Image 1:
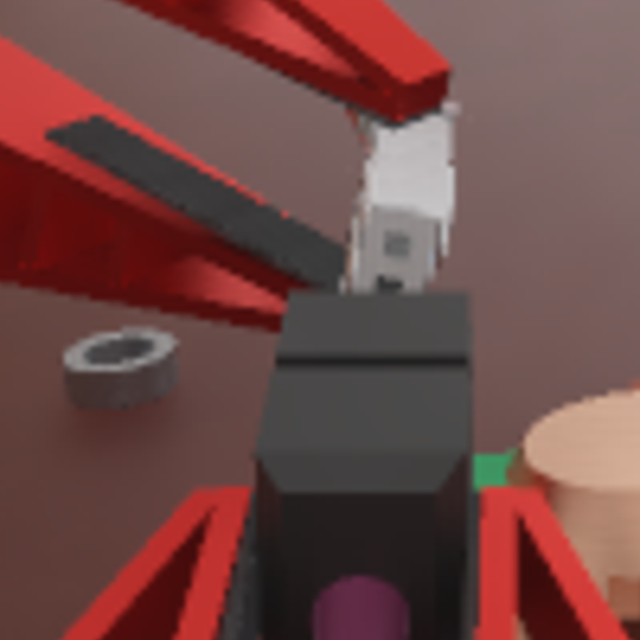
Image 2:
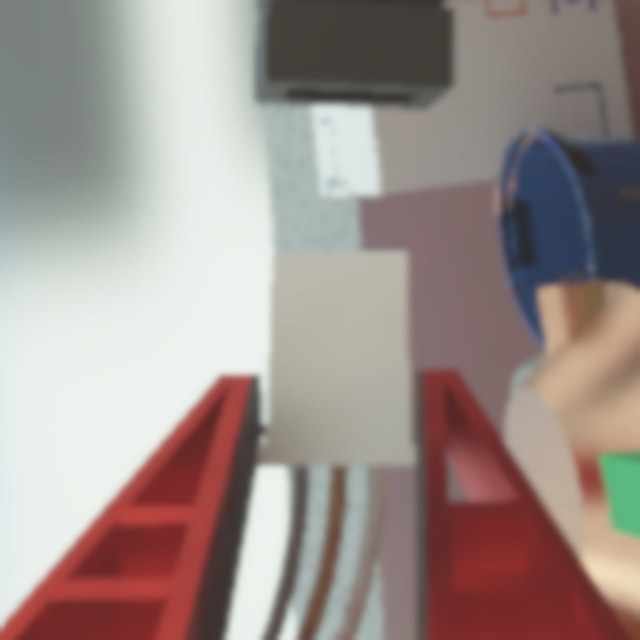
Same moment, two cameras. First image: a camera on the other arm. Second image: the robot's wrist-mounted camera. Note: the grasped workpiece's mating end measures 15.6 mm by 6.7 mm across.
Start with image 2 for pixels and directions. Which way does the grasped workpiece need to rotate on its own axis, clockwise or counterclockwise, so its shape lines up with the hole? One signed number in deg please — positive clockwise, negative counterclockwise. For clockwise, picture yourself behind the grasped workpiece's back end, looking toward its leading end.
13
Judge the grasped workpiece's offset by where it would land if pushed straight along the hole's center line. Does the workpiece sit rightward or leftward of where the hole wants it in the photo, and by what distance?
Leftward, 1.0 mm
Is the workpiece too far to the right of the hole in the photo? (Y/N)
N
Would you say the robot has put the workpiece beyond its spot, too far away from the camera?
No
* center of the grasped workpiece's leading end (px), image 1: (387, 290)
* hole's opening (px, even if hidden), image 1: (383, 421)
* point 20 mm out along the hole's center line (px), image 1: (397, 294)
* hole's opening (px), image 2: (351, 96)
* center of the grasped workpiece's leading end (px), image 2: (341, 254)
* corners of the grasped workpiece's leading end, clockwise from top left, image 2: (271, 252), (408, 251), (408, 256), (277, 257)
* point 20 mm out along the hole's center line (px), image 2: (350, 267)
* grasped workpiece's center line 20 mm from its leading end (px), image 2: (339, 440)
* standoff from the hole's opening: 18.6 mm
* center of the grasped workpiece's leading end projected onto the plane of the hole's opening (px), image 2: (343, 95)
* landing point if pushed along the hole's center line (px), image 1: (373, 407)
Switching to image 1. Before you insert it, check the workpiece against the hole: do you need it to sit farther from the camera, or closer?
Farther
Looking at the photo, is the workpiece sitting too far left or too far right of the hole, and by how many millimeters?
Too far left, 0.9 mm
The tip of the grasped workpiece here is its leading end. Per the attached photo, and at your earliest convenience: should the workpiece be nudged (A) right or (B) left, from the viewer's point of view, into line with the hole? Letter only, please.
A
